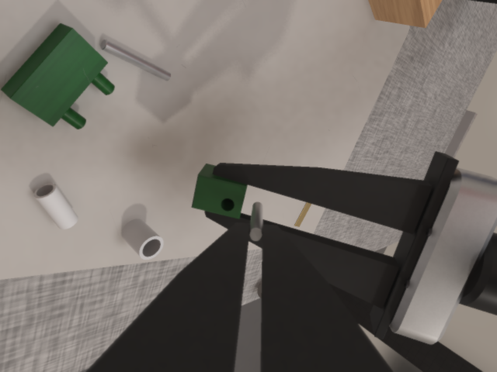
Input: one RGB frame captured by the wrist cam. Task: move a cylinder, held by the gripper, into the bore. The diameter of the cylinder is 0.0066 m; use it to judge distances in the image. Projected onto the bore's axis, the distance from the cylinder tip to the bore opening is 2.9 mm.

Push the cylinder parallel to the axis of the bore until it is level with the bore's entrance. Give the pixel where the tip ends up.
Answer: x=257, y=205
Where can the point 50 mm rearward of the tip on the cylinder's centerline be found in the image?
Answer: x=255, y=233
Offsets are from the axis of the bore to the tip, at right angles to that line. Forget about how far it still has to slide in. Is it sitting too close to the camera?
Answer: Yes
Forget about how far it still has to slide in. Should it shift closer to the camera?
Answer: No
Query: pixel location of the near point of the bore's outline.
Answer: x=228, y=198
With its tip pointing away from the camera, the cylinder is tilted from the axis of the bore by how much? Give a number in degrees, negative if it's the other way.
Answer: 5
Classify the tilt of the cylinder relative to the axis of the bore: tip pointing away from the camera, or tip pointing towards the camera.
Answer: Away
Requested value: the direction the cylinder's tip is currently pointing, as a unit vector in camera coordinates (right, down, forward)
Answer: [0.04, -0.20, 0.98]
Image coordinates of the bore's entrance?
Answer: x=227, y=204
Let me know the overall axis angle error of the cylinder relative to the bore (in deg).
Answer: 5 degrees
